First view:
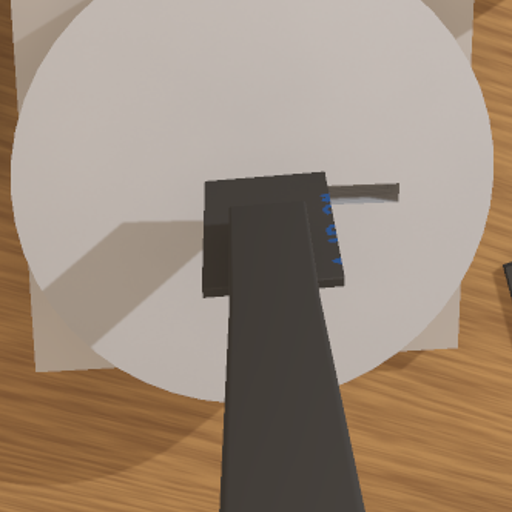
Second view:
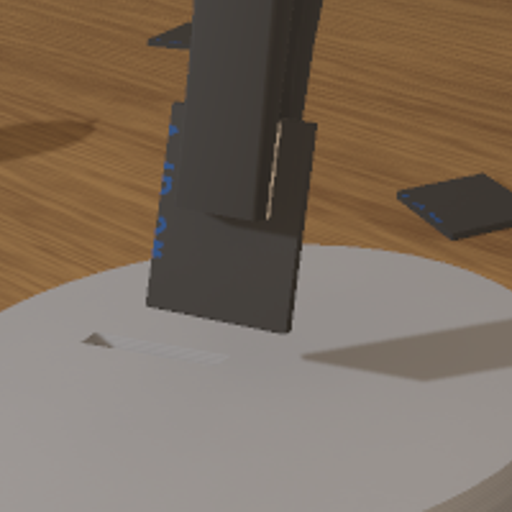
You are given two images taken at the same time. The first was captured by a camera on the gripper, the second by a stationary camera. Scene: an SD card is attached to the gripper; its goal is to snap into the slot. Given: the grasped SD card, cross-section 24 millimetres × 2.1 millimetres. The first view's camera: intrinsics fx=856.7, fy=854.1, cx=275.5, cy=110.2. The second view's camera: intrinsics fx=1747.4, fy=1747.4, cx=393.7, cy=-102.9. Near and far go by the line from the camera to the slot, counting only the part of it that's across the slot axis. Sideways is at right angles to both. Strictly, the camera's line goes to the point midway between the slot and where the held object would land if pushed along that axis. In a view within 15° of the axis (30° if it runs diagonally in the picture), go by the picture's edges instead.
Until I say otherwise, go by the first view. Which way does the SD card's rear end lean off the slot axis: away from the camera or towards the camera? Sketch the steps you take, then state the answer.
Leading end at (265,180)
10 mm back along its center line: (267,209)
If it were straight, that would be at (270,195)
The difference has a component of 12.7 px away from the camera
At about 5.0 px/mm, that's 12.7 / 5.0 = 2.5 mm
Its rear end leans asin(2.5 / 10) = 14° that way, so its leading end points towards the camera
Answer: Away
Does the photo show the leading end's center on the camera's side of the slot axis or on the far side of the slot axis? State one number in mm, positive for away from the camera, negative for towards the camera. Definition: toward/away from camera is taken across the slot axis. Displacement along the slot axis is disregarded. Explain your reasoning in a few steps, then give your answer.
The first view: leading end at (265,180), slot at (339,194)
The second view: leading end at (217,319), slot at (154,348)
Let g be the gap along the axis, d the offset away from the first view's camera, and s the offset to the right in the first view
s ≈ -12.6 mm
In the first view it looks -10.2 mm out along the axis: 0.35 g + 0.93 d + 0.09 s = -10.2
In the second view it looks 3.1 mm out along the axis: 0.91 g + 0.41 d + 0.08 s = 3.1
Solving: g = 10.7 mm, d = -13.8 mm
Answer: -13.8
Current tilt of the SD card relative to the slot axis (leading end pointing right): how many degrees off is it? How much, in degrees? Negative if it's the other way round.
+10
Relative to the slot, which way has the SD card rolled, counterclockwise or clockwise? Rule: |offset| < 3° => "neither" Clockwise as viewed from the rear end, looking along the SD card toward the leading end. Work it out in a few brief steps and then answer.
Across its leading end, its midline runs from (205,184) to (324,175)
Matched to the slot, that would run from (205,180) to (324,179)
So it's rolled about 5° counterclockwise
Answer: Counterclockwise
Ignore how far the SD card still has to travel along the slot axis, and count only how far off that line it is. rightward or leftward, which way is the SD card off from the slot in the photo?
leftward
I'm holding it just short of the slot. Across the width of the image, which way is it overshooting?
To the left.
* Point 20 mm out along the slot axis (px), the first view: (358,226)
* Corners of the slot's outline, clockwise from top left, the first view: (279,187), (399,183), (398,202), (279,206)
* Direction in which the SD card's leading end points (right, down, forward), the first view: [-0.06, -0.50, 0.87]
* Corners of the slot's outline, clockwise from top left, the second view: (80,342), (95,331), (230,355), (216,366)
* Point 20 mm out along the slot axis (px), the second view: (144,233)
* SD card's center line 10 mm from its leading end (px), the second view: (225,254)
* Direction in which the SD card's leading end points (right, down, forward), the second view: [-0.13, 0.99, -0.06]
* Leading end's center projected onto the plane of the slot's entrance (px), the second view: (222,385)
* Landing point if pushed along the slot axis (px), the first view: (260,165)
